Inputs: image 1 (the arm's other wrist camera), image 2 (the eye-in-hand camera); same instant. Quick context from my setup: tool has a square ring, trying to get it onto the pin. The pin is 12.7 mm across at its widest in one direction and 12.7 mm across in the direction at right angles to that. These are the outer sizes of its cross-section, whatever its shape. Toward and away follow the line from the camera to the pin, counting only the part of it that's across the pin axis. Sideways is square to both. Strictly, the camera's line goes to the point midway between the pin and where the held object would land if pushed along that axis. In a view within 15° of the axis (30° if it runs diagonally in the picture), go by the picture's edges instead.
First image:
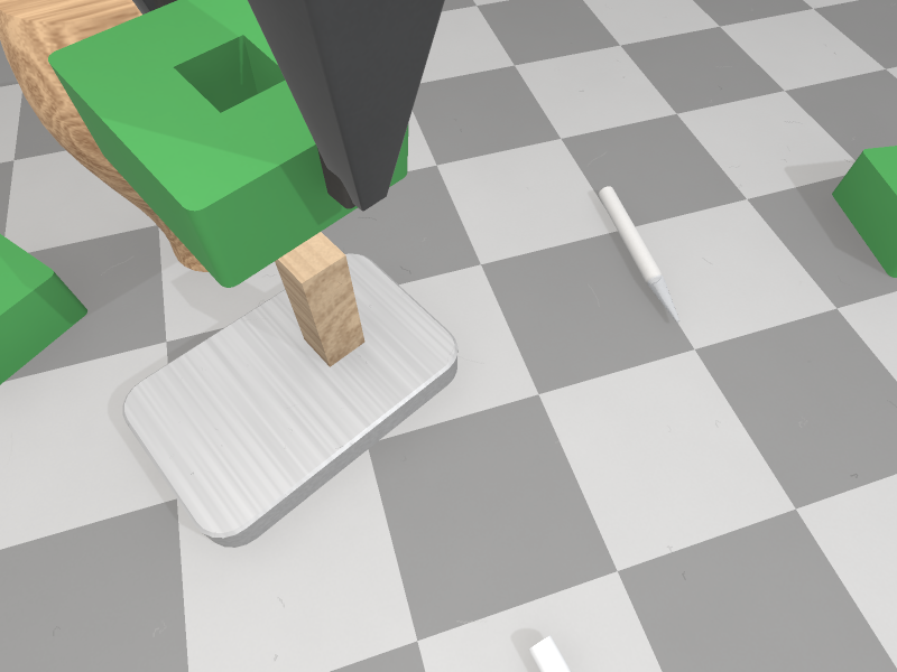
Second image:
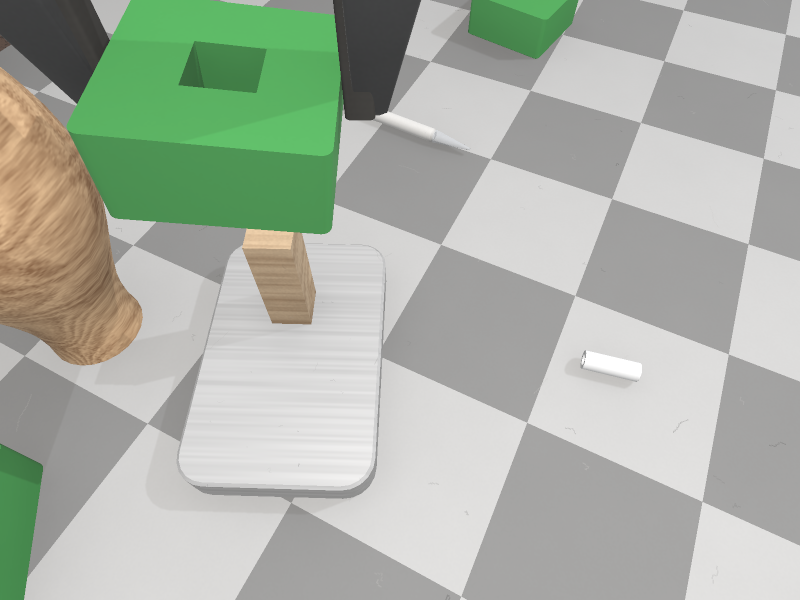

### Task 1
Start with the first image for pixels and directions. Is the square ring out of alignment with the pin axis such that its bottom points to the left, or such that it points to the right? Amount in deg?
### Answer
3 deg left
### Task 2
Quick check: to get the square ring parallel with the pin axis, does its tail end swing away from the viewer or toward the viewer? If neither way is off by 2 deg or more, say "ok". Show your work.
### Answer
If it were straight, the square ring would be seen about 51° from end-on
It's seen about 45° from end-on
Its tail end leans 51 - 45 = 6° toward the viewer, so its bottom points away from the viewer
Final answer: away
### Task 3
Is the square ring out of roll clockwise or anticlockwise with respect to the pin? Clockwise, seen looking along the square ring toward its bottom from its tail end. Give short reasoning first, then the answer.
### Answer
Across its bottom, its midline runs from (159, 217) to (343, 114)
Matched to the pin, that would run from (157, 215) to (345, 115)
So it's rolled about 2° anticlockwise
Final answer: anticlockwise
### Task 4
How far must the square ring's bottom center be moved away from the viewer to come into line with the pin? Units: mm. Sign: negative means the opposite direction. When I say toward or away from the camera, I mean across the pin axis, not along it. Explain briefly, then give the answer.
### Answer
The first image: bottom at (257, 162), pin at (308, 253)
The second image: bottom at (239, 152), pin at (270, 230)
Let g be the gap along the axis, d the offset away from the first image's camera, and s the offset to the right in the first image
s ≈ -4.3 mm
In the first image it looks 19.1 mm out along the axis: 0.68 g + 0.74 d + 0.02 s = 19.1
In the second image it looks -1.3 mm across the axis (right is positive): -0.73 d + 0.69 s = -1.3
Solving: g = 30.7 mm, d = -2.3 mm
Final answer: 2.3
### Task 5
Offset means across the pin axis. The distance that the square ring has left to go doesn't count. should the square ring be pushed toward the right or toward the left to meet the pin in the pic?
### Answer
toward the right
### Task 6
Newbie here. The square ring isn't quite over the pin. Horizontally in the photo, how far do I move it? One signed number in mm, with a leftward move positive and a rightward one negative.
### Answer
-4.3 mm
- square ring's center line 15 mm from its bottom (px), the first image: (239, 98)
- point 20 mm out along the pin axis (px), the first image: (289, 191)
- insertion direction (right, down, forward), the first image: [0.00, 0.54, 0.84]
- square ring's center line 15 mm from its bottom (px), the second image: (228, 91)
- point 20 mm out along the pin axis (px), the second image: (252, 174)
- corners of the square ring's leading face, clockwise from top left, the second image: (161, 81), (343, 99), (331, 236), (107, 219)
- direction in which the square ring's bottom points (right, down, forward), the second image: [-0.12, 0.54, 0.83]
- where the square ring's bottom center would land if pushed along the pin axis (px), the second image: (269, 244)
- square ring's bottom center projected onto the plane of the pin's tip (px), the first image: (293, 265)
